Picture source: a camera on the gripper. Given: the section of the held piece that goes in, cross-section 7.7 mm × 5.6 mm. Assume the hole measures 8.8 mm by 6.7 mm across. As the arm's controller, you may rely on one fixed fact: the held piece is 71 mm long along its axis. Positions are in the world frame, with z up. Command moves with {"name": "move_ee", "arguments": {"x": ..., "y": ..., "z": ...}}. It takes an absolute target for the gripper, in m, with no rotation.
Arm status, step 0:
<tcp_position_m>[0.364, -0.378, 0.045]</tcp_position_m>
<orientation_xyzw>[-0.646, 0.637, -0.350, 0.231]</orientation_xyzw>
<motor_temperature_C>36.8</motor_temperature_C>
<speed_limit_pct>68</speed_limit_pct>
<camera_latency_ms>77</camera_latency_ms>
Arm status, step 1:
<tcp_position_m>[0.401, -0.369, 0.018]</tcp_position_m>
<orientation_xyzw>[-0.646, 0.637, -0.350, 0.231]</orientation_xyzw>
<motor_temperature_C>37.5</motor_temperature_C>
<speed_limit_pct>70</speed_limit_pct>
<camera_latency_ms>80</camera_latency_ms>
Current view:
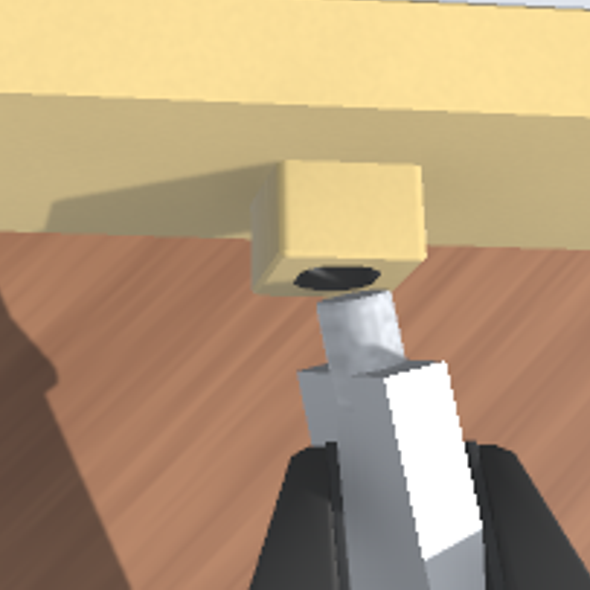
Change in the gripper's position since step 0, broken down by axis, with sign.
[0.037, 0.009, -0.027]
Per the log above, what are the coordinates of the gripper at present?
[0.401, -0.369, 0.018]
